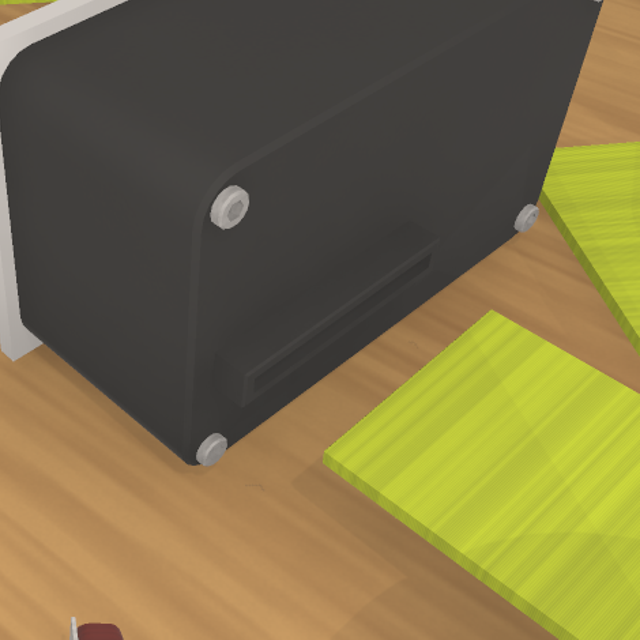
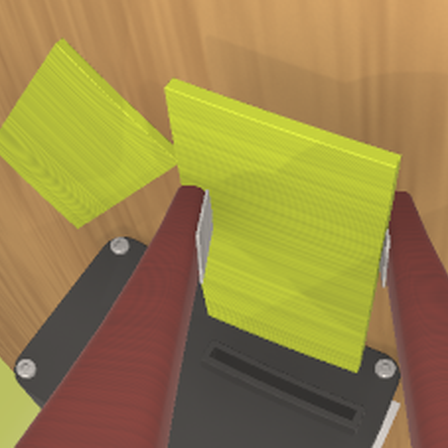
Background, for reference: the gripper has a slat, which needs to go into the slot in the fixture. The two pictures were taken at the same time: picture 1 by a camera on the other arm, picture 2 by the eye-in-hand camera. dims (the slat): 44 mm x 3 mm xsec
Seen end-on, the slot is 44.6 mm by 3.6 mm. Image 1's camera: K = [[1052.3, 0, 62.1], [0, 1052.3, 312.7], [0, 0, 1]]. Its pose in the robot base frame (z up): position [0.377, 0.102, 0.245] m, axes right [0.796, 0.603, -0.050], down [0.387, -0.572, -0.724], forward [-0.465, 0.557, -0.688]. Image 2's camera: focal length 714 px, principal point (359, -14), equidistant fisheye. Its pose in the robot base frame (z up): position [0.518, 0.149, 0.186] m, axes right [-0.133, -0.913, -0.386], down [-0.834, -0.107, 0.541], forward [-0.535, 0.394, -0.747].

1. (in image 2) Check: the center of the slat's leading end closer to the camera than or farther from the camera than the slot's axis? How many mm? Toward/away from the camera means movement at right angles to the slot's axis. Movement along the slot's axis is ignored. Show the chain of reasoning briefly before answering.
Image 2: leading end at (283, 340), slot at (281, 384)
Image 1: leading end at (410, 382), slot at (346, 319)
Let g be the gap along the axis, d the offset away from image 2's camera, and s the offset to the right in image 2
s ≈ 0.7 mm
In image 2 it looks 12.4 mm out along the axis: 0.34 g + 0.94 d = 12.4
In image 1 it looks 14.2 mm out along the axis: 0.92 g + 0.38 d - 0.1 s = 14.2
Solving: g = 11.8 mm, d = 8.9 mm
So: 8.9 mm farther
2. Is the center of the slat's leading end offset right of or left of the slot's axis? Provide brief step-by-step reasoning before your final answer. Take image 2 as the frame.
Leading end at (283, 340), slot at (281, 384)
Gap along the axis ≈ 11.9 mm
Pushed straight in, it lands at (283, 356)
Its miss has a component of 2.5 px right
Scale that way ≈ 3.53 px/mm
Offset = 2.5 / 3.53 = 0.7 mm
So: right
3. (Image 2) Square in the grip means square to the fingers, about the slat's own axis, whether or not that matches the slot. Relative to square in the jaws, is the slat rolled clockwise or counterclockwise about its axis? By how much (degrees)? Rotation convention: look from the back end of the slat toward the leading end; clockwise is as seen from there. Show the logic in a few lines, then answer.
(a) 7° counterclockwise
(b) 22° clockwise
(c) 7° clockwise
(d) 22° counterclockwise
Across its leading end, its midline runs from (211, 311) to (358, 368)
Square in the fingers, that would run from (202, 337) to (363, 341)
So it's rolled about 22° clockwise
So: b
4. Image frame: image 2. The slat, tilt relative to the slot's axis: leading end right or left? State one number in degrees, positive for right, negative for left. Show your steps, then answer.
Leading end at (283, 340)
50 mm back along its center line: (280, 249)
If it were straight, that would be at (282, 250)
The difference has a component of 2.3 px left
At about 4.61 px/mm, that's 2.3 / 4.61 = 0.5 mm
Its back end leans asin(0.5 / 50) = 1° that way, so its leading end points right
So: 1
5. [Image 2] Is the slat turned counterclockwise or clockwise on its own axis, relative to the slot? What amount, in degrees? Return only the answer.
3° counterclockwise
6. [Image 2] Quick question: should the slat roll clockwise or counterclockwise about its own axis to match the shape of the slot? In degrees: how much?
3° clockwise
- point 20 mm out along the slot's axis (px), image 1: (449, 385)
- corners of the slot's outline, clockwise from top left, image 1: (254, 378), (432, 252), (428, 267), (253, 394)
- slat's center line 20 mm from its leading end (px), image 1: (517, 452)
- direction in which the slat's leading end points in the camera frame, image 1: [-0.64, -0.50, 0.58]
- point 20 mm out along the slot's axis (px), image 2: (280, 358)
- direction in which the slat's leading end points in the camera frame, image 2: [-0.07, 0.79, 0.61]
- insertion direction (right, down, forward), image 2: [-0.08, 0.79, 0.61]
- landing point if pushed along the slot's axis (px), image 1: (353, 344)
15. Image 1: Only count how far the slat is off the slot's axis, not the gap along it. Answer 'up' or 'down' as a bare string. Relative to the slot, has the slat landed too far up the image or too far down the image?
down
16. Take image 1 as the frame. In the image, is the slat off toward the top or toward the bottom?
Bottom
